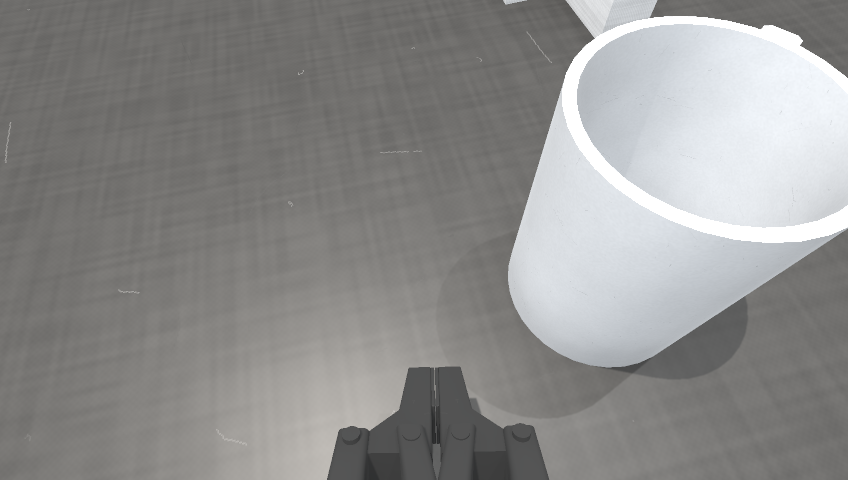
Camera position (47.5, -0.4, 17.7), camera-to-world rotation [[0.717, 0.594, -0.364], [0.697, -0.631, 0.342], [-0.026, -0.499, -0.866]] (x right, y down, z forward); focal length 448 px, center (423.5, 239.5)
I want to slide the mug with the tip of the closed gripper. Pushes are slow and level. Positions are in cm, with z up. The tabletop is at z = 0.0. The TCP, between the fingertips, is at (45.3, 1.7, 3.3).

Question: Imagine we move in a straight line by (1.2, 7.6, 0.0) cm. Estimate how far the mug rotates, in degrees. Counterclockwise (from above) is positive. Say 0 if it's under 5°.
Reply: 0
